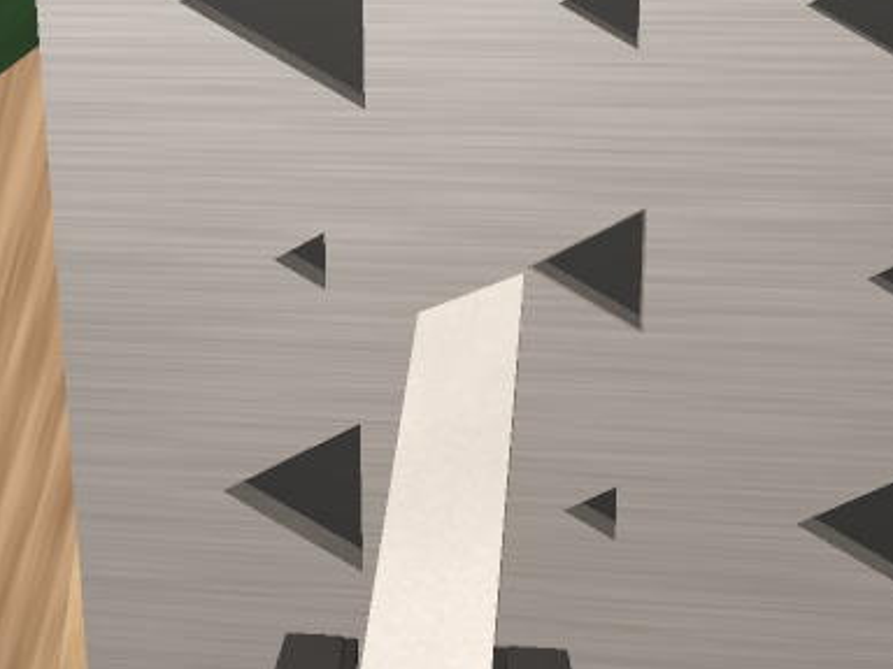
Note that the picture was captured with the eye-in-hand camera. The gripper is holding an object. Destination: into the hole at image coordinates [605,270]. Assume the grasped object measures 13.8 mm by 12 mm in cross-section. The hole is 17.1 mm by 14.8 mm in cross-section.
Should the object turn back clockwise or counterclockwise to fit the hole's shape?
counterclockwise

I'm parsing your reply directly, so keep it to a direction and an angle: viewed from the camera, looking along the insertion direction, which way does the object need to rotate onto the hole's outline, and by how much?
counterclockwise 3°

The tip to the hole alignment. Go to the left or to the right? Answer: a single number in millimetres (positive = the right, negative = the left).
+14

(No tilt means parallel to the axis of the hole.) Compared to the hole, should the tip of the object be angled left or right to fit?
Right.

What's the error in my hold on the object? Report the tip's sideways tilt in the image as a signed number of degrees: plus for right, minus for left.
-3°

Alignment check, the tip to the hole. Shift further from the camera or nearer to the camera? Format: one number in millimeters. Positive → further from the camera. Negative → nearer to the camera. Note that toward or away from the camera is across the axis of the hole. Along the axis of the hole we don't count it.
+4

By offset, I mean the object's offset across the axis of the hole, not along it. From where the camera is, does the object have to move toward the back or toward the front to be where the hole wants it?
back

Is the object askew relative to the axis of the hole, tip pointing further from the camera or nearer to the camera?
Nearer

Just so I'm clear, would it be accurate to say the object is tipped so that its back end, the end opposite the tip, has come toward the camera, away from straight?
No
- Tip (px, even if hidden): (487, 313)
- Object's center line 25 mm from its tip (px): (471, 459)
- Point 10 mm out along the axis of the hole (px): (603, 295)
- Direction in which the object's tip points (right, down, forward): [0.15, -0.57, 0.81]
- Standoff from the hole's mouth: 34 mm
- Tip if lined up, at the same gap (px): (600, 364)
